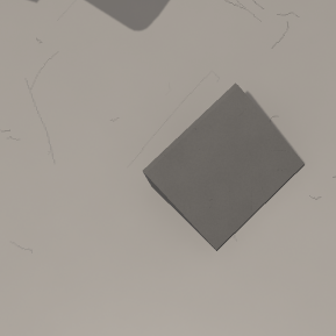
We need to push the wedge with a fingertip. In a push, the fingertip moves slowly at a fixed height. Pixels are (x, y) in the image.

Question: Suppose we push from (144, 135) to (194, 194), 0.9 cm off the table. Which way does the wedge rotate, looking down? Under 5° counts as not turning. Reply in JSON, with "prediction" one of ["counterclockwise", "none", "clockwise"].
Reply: {"prediction": "counterclockwise"}
